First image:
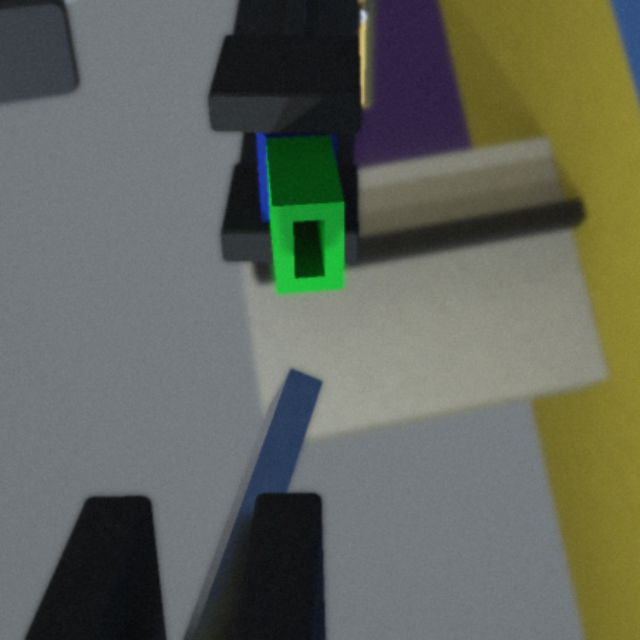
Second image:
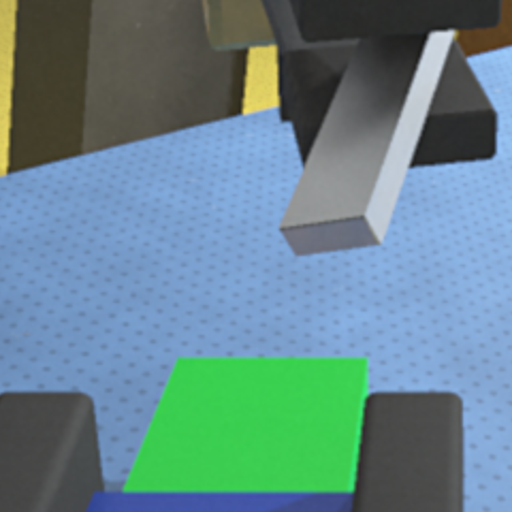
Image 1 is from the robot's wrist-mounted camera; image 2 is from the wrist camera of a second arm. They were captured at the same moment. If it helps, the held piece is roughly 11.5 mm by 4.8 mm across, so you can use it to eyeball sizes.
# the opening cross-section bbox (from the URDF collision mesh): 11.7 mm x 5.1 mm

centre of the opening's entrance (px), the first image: (309, 249)
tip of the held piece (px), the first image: (295, 392)
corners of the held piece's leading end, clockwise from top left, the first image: (291, 366), (324, 379), (300, 416), (269, 404)
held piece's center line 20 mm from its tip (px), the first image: (248, 528)
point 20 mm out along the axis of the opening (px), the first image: (321, 332)
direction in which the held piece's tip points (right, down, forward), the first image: [0.21, -0.70, 0.68]
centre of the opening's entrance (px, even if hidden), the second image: (274, 411)
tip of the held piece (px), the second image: (329, 237)
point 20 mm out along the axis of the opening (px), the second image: (300, 310)
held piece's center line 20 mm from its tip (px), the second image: (372, 124)
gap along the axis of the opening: 29.2 mm
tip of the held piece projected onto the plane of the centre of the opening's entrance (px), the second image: (297, 368)
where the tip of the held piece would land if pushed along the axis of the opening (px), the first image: (282, 262)
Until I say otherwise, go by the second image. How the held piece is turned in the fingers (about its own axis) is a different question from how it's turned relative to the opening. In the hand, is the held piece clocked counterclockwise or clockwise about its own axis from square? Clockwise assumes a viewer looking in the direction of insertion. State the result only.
clockwise
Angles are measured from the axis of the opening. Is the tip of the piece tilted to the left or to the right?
The tip is tilted to the left.
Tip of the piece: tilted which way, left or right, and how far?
6° to the left
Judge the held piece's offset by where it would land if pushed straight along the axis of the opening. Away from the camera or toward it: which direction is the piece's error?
Toward the camera.
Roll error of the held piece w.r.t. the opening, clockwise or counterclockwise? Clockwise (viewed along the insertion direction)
clockwise
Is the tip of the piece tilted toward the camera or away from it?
away
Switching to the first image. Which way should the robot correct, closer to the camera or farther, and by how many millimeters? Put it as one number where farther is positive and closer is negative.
-2.0 mm
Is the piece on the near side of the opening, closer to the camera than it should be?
No
